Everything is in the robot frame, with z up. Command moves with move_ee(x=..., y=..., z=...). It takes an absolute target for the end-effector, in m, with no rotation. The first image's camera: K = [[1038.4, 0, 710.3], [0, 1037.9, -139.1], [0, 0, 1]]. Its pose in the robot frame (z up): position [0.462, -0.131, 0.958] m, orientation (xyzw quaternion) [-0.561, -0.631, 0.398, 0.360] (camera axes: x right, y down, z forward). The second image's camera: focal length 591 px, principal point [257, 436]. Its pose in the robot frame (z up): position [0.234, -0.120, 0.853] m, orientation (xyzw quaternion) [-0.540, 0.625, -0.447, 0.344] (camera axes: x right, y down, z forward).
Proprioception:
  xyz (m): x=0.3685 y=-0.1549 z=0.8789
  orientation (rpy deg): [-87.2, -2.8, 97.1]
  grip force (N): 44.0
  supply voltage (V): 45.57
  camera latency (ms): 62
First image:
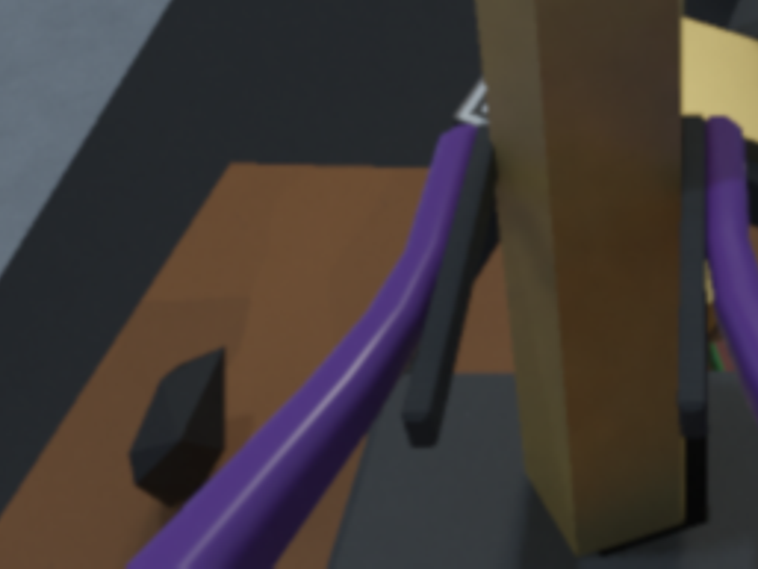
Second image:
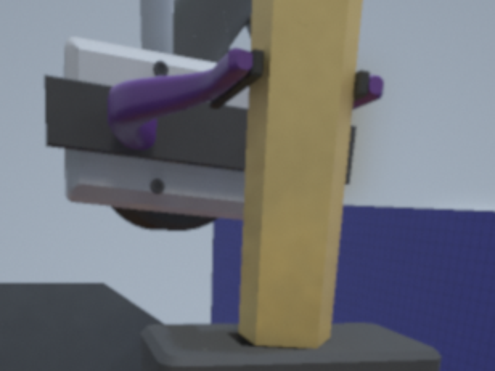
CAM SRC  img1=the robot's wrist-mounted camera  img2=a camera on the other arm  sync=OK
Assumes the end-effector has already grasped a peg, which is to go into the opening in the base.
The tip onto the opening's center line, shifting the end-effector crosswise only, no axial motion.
move_ee(x=0.3680, y=-0.1518, z=0.8789)
